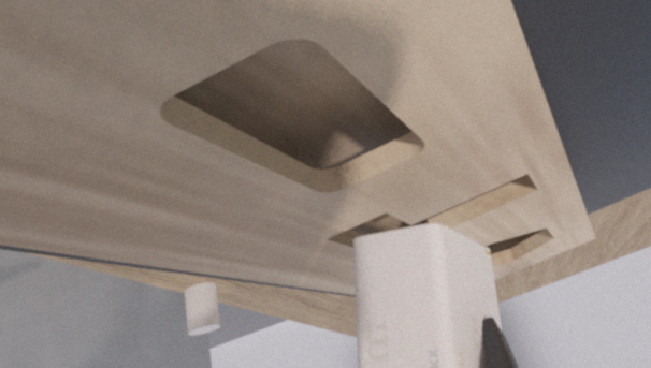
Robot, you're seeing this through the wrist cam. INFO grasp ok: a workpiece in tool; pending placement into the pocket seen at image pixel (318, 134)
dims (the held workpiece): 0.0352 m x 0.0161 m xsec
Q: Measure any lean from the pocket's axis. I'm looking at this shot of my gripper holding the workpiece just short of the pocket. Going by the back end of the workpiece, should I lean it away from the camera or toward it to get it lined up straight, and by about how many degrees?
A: Toward the camera, 5°
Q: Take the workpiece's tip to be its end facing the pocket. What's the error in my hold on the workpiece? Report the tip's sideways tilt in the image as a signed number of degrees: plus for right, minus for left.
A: 12°
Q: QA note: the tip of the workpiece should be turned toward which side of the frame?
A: Left
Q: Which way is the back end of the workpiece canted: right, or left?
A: It's canted left.
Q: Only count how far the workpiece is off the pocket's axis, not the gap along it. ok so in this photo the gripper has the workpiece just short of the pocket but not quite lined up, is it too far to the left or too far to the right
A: too far to the right
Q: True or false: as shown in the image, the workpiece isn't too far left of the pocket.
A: True
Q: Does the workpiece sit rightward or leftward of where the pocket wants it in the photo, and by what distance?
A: Rightward, 11.8 mm
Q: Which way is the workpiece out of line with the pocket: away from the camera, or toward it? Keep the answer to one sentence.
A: It is out of line away from the camera.
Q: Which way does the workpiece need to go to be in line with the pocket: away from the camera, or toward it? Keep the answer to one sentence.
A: It needs to go toward the camera.
